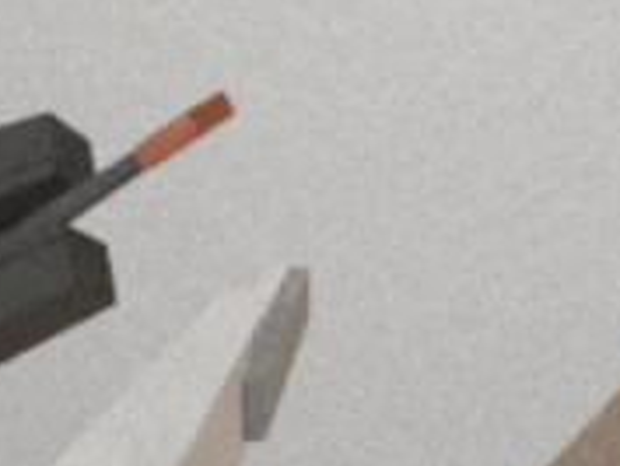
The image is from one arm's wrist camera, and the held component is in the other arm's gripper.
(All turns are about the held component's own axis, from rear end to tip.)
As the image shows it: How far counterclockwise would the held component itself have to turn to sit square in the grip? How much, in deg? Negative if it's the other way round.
-22.9
